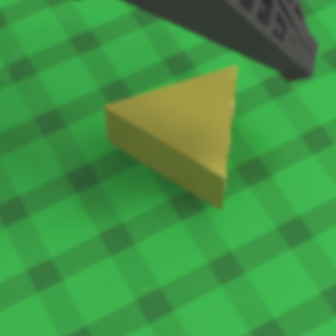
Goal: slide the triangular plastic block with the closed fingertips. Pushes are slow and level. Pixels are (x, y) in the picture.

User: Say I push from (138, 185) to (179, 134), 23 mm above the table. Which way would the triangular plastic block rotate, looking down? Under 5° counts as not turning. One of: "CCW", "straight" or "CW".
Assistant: straight

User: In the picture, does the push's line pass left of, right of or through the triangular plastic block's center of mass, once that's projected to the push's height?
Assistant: Through it

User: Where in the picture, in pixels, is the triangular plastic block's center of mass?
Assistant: (188, 133)

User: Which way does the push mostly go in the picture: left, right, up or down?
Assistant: up
